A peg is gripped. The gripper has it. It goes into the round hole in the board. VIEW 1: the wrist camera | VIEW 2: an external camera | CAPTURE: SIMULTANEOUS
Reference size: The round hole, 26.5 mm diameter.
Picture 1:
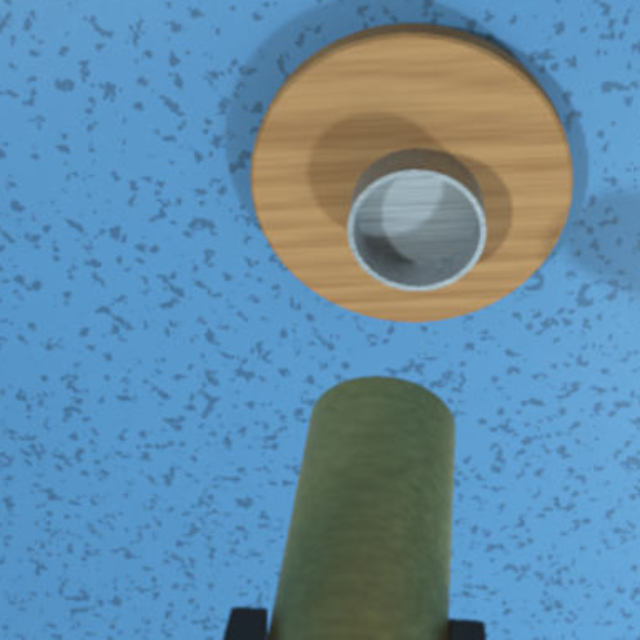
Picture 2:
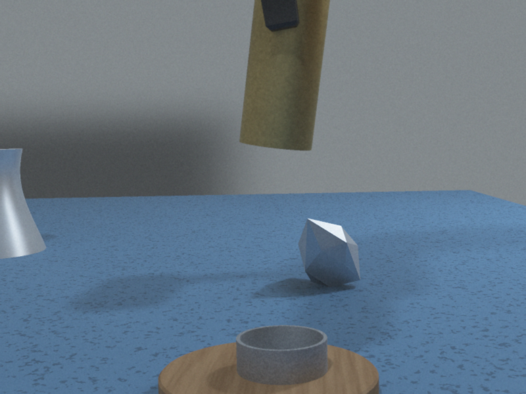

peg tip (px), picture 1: [382, 427]
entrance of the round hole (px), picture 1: [416, 232]
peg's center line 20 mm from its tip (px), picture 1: [369, 540]
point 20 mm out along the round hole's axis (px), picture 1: [414, 284]
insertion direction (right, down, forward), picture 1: [0.01, -0.50, 0.87]
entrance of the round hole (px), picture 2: [281, 337]
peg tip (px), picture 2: [275, 145]
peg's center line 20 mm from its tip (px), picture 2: [283, 79]
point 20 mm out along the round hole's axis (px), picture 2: [280, 275]
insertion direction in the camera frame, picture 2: [0.02, 1.00, 0.09]
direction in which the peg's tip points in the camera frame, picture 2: [-0.11, 0.98, 0.15]
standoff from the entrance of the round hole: 60.8 mm
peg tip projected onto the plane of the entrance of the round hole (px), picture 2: [279, 340]
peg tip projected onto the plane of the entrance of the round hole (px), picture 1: [396, 231]
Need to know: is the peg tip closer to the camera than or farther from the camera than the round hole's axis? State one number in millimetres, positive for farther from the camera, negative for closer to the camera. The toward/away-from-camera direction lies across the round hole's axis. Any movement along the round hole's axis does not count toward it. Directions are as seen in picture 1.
-0.1
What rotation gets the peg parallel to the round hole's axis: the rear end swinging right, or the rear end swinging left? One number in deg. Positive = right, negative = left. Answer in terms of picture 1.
2.1
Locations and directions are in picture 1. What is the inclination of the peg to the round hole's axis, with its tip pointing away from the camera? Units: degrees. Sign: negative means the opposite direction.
-8.2
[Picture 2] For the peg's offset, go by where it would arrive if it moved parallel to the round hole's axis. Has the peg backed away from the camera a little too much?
No
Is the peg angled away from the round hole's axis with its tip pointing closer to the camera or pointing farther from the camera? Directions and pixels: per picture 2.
farther
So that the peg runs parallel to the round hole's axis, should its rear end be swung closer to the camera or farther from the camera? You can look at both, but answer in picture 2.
farther
